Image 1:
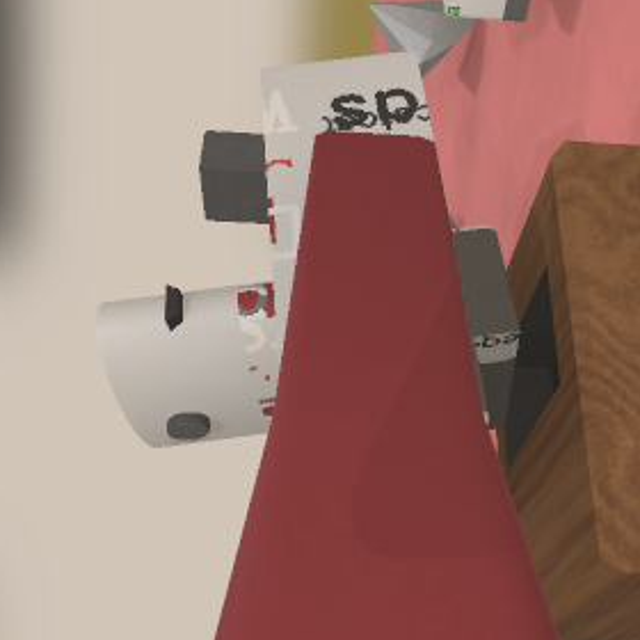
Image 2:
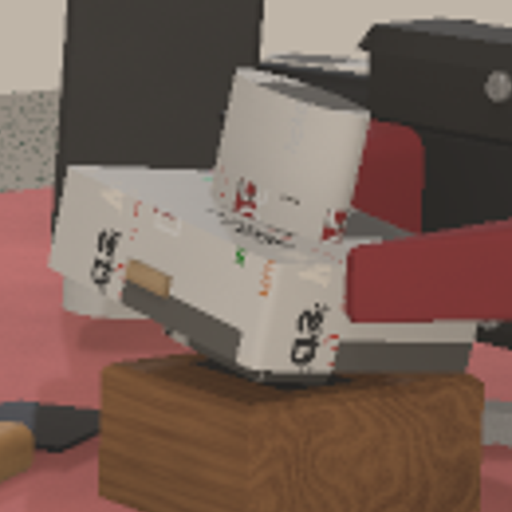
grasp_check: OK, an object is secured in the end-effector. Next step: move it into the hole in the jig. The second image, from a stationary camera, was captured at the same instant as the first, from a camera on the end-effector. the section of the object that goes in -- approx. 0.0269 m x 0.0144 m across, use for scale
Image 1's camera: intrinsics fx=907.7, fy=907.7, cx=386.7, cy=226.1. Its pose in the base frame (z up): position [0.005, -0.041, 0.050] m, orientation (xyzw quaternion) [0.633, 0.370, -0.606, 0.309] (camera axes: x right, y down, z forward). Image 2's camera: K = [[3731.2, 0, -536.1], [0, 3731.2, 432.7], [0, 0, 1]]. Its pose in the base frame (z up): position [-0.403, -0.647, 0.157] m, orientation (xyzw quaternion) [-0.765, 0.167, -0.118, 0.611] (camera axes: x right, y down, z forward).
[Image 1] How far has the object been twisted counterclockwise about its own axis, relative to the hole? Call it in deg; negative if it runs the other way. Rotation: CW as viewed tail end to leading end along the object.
1
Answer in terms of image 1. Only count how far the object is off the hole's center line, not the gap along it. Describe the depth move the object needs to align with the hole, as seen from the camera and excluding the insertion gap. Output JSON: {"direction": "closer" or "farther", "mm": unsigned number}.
{"direction": "closer", "mm": 2.2}
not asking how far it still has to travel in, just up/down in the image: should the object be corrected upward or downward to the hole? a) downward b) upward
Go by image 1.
a
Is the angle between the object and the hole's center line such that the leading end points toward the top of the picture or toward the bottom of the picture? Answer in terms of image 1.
up
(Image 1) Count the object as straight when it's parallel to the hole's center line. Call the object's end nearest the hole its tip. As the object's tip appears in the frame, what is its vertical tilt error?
Tip tilted up
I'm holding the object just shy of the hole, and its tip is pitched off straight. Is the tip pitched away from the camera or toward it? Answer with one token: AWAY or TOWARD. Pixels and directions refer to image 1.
TOWARD
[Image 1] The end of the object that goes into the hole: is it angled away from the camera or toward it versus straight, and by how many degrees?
Toward the camera, 4°
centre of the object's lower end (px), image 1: [500, 331]
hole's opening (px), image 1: [525, 374]
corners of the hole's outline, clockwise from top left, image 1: [547, 263], [560, 384], [507, 470], [499, 366]
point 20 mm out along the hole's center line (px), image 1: [362, 366]
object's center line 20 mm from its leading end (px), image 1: [341, 352]
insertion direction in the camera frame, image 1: [1.00, 0.06, 0.08]
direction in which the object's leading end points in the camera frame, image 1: [0.99, -0.13, 0.03]
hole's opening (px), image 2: [271, 371]
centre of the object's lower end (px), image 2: [243, 358]
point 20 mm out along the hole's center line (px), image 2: [274, 253]
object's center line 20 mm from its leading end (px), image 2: [269, 243]
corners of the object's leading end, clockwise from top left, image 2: [164, 334], [229, 335], [323, 383], [258, 382]
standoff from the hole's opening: 2.8 mm
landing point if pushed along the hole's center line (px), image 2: [243, 375]
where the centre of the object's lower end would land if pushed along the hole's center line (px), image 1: [522, 332]
